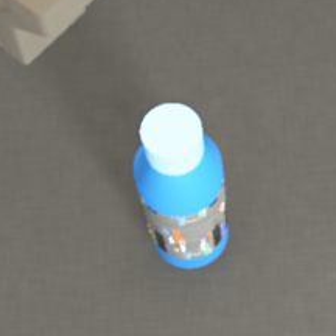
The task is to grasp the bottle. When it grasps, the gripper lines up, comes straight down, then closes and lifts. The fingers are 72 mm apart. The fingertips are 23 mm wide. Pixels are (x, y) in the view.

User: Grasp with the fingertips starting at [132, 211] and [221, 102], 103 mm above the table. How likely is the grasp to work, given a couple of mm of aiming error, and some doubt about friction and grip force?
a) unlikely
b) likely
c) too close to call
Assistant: b
